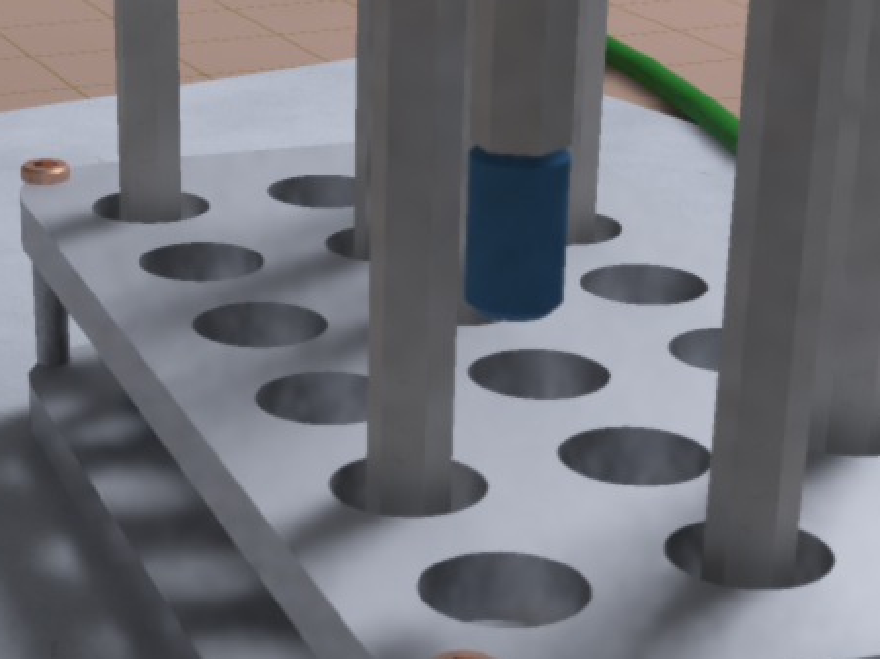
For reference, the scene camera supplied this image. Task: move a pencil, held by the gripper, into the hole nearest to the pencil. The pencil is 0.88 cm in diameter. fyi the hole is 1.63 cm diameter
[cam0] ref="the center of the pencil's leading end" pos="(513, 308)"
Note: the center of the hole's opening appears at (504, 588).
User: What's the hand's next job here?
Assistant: It's lined up and straight, so slide it straight in.
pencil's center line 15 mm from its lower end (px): (520, 142)
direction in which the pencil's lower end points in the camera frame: [-0.01, 0.90, 0.43]
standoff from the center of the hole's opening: 27 mm
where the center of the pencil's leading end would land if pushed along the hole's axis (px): (501, 579)
